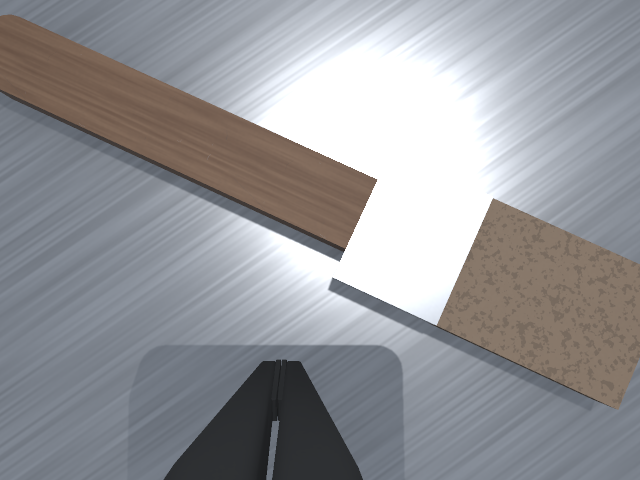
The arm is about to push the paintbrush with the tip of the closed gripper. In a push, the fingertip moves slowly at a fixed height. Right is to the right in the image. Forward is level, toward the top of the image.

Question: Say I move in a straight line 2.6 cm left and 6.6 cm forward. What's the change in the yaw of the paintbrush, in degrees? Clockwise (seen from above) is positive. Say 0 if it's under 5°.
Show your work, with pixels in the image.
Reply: The push goes from (281, 369) to (179, 99).
In the image, it goes mostly up.
The center of mass is at (344, 210).
The push's line passes left of the center of mass.
Pushing up, left of the center of mass, turns it clockwise.
Answer: 12

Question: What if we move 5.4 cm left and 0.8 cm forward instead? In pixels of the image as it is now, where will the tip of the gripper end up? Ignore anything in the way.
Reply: (56, 337)
